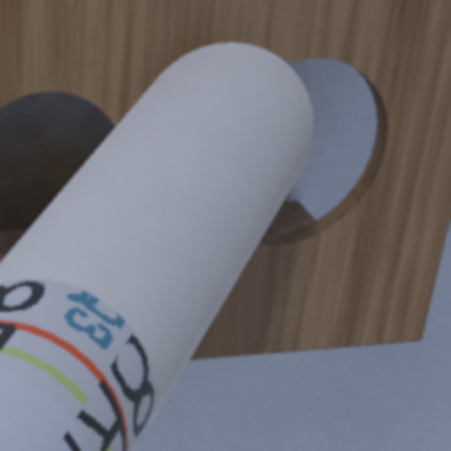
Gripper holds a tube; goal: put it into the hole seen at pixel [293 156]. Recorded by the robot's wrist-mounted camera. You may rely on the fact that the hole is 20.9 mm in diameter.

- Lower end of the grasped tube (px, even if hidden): (223, 132)
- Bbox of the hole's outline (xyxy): [202, 58, 387, 245]
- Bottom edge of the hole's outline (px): (268, 245)
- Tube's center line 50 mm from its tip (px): (61, 359)
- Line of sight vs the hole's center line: 22°
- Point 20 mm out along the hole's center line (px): (345, 204)
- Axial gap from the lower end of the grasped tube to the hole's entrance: 4.4 mm
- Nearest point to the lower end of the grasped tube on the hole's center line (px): (303, 166)
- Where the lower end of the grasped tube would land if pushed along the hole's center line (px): (215, 124)
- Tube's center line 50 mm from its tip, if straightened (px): (364, 280)
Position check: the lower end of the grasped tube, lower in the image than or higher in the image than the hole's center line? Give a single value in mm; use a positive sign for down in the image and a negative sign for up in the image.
-3.4
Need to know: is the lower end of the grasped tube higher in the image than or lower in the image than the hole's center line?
Higher
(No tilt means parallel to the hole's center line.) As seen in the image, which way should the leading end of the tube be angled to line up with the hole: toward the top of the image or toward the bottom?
bottom
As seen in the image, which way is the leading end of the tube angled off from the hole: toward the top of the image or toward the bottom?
top
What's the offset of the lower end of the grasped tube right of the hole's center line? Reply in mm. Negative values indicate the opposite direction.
-10.0
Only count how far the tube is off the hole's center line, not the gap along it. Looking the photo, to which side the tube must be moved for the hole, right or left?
Right
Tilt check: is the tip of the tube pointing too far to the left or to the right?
right
